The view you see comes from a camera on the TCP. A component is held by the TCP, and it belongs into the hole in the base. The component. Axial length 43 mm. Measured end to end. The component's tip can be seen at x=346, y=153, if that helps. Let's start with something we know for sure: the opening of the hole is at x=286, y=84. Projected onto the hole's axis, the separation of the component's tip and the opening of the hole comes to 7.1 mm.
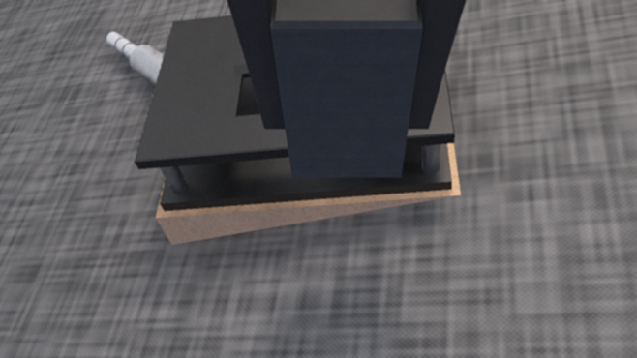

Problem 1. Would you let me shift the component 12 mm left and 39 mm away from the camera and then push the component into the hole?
Not yet. Tilt the component's tail end 5 degrees left and 8 degrees away from the camera, pivoting on its tip. Then make that move, and guide it straight in.
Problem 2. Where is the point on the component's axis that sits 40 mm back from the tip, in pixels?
x=346, y=8
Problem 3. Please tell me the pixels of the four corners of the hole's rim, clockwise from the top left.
x=240, y=68, x=336, y=58, x=335, y=102, x=233, y=111
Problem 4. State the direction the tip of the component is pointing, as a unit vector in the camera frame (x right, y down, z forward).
[0.00, 0.43, 0.90]
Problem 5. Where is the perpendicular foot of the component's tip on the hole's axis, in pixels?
x=280, y=63
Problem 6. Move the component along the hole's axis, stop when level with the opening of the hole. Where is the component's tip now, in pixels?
x=349, y=173
